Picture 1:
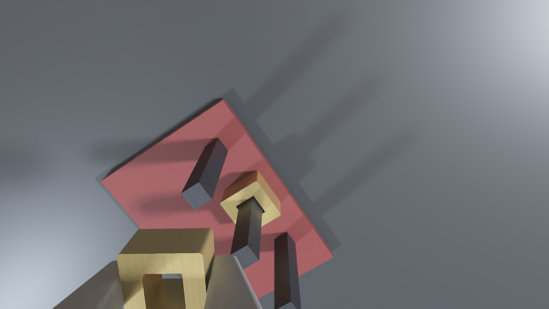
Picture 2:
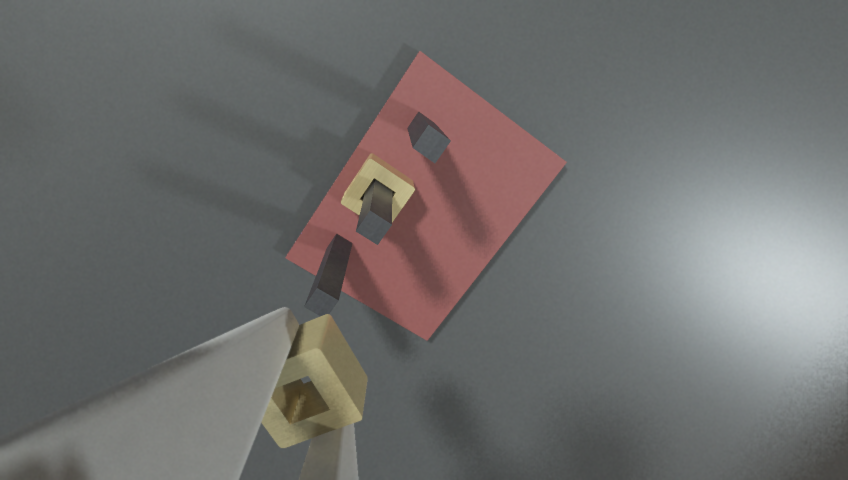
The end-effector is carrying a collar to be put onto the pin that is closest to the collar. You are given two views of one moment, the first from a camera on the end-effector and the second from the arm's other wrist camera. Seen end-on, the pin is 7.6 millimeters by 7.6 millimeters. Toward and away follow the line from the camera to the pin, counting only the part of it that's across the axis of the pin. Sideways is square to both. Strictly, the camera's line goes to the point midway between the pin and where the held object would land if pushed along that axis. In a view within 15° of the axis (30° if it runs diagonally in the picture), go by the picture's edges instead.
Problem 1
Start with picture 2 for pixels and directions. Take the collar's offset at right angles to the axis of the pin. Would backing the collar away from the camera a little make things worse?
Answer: No
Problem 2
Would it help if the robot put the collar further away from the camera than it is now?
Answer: Yes
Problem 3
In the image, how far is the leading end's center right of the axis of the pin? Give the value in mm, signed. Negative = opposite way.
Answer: 1.9
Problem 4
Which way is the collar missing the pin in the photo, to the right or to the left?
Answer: It's missing it to the right.
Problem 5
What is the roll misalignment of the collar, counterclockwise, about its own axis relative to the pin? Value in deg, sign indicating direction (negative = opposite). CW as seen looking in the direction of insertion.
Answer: -31.3
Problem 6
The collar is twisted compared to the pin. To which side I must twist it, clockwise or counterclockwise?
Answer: Counterclockwise
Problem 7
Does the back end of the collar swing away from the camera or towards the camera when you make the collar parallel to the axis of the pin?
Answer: towards
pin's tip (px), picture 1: (196, 196)
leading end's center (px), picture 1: (178, 262)
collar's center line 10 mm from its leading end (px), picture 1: (167, 283)
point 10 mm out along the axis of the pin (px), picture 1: (190, 209)
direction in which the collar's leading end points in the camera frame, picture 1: [0.03, -0.27, 0.96]
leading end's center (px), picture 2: (311, 361)
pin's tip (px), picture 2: (321, 303)
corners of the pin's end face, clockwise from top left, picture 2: (316, 287), (338, 300), (325, 319), (303, 307)
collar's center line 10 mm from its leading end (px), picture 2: (302, 390)
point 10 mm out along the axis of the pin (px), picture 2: (316, 319)
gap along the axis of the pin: 34.3 mm
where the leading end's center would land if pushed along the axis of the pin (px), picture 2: (330, 296)
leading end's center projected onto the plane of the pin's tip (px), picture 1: (200, 205)
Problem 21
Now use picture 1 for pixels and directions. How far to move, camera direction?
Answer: 2.7 mm toward the camera.
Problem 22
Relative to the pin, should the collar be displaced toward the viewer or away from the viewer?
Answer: Toward the viewer
